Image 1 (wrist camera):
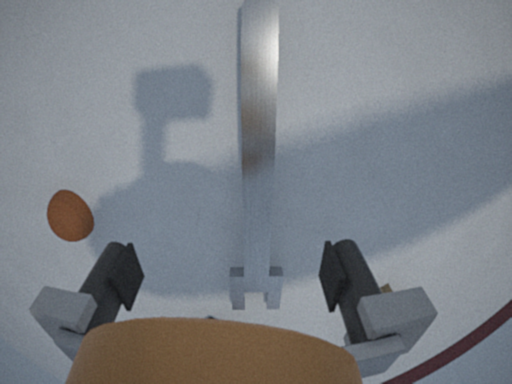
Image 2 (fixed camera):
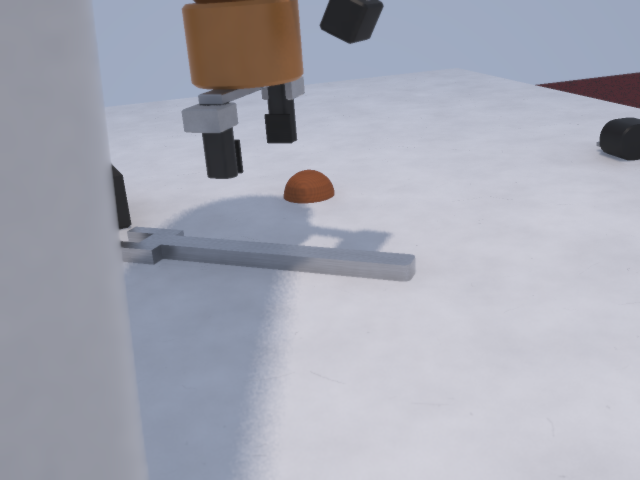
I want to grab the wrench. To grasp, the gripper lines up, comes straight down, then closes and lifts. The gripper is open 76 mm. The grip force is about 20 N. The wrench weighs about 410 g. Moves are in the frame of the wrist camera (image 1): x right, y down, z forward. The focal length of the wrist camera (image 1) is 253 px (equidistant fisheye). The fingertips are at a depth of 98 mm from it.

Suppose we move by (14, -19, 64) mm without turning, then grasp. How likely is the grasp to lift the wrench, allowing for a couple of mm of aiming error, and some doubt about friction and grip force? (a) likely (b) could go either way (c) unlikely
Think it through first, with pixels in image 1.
Open fingertips: (201, 207) and (318, 204)
Their height above the table: 5 mm
Way in: clear.
The fingers overlap it by 6 mm from their tips.
Width at the pads: 18 mm
Once gripped, the pads press on it head-on.
Weight: about 410 g
Center of mass: (257, 206), 0 mm horizontally from the middle of where it's gripped
The pads can hold that.
Answer: a

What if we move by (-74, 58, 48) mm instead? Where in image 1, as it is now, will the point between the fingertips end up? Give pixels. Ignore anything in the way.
(131, 316)

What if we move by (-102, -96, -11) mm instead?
(41, 62)

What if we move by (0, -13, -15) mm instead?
(221, 236)

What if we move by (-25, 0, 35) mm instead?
(188, 243)
